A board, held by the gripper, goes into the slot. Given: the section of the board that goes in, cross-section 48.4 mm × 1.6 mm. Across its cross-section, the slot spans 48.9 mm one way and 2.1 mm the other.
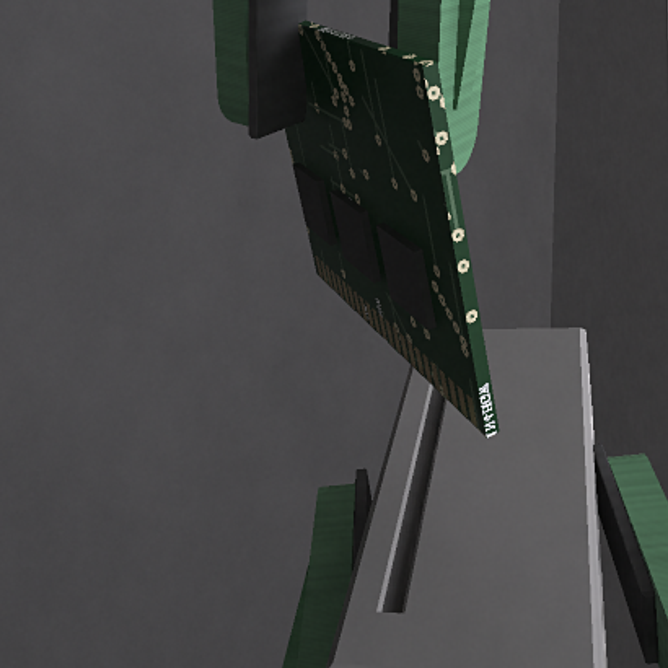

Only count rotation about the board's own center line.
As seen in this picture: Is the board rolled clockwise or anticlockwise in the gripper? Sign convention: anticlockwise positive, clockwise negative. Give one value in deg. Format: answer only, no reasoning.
-30.5
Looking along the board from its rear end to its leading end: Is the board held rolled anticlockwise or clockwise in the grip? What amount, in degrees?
clockwise, 30.5°
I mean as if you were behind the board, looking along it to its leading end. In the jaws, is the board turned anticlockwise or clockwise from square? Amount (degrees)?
clockwise, 30.5°
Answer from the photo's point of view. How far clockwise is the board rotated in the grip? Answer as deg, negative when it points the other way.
30.5
